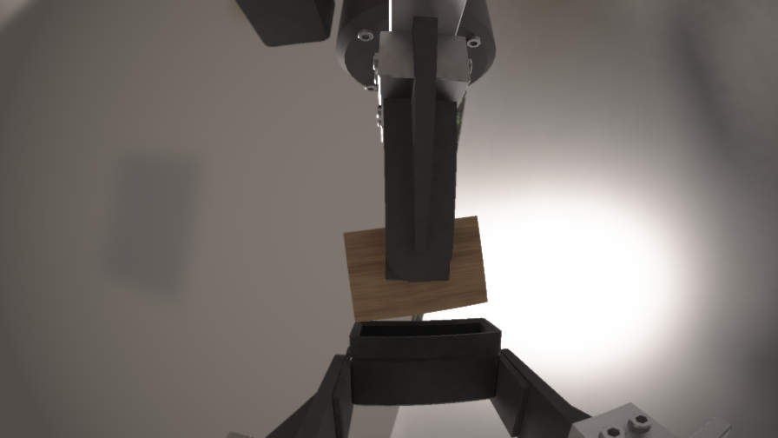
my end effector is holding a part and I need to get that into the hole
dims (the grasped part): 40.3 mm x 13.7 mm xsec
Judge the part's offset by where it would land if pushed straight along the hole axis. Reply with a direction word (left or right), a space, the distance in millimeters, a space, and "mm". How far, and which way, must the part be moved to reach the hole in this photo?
right 1.4 mm

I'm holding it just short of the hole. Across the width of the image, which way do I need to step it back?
To the right.

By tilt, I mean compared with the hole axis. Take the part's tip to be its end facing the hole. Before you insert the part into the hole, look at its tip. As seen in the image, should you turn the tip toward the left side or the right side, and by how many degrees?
The left side, 7 degrees
